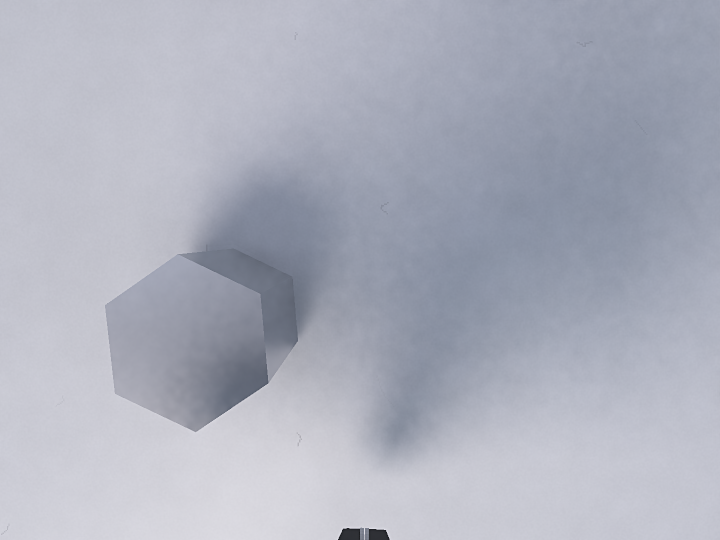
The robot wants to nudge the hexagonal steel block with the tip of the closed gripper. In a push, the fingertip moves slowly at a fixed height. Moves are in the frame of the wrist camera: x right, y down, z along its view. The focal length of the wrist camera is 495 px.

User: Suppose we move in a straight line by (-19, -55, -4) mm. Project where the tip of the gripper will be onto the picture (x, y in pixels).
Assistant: (292, 328)

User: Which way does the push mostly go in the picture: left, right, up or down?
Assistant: up

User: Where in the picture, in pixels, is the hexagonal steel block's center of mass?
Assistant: (217, 326)

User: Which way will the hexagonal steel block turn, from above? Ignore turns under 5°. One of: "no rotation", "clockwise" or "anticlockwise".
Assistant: anticlockwise
